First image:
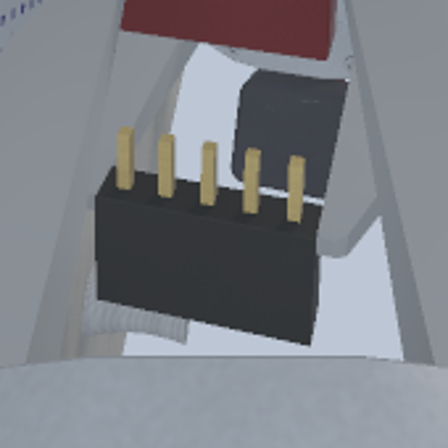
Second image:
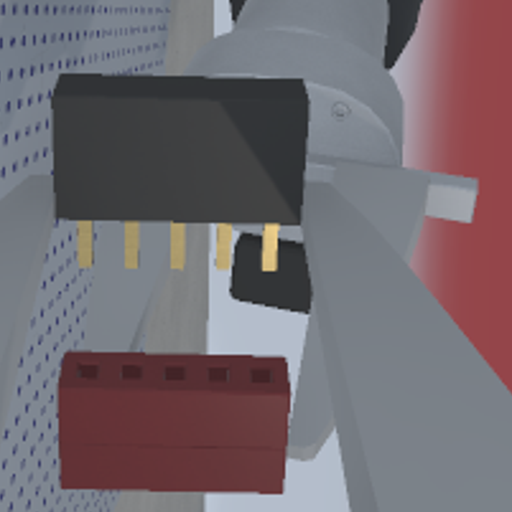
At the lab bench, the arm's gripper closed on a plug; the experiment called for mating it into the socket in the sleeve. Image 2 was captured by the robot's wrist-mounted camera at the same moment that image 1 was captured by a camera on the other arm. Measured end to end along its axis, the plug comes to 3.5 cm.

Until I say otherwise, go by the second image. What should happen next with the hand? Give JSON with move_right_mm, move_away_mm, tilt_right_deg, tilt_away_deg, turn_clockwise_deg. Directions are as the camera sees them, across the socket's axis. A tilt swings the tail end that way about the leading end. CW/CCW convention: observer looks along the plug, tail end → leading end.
{"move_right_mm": 0.0, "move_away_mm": 0.0, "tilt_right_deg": 0, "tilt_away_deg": 0, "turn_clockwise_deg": 0}
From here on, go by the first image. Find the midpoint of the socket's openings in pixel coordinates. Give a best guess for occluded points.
(211, 29)
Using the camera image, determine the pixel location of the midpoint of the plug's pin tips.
(209, 145)
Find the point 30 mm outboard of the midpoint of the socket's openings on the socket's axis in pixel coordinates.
(209, 177)
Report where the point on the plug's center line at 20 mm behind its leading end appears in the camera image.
(208, 239)
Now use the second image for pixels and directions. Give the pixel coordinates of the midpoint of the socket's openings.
(174, 371)
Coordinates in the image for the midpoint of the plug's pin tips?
(177, 265)
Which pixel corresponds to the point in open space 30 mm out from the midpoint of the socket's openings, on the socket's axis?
(177, 232)
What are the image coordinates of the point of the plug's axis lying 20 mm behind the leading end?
(179, 164)
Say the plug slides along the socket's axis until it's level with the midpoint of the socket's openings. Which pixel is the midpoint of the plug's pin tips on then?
(174, 371)
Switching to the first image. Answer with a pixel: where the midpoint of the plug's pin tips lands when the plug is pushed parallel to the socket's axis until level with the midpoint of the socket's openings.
(211, 29)
